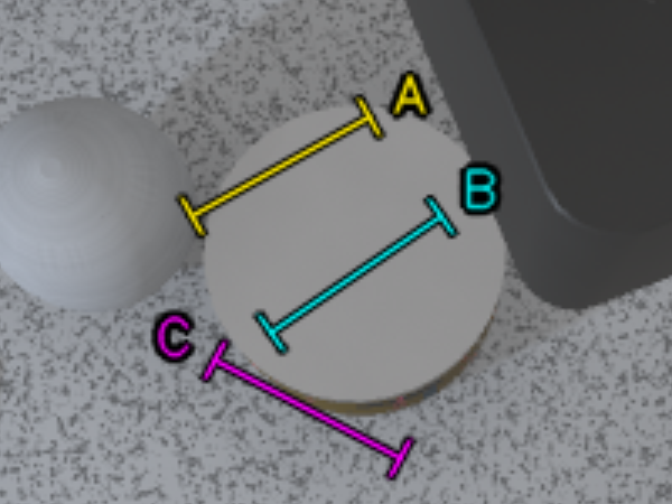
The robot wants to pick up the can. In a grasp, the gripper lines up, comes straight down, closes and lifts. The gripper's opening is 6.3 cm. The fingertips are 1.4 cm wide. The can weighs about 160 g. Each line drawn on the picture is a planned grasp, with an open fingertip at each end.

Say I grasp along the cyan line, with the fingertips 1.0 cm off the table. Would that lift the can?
No
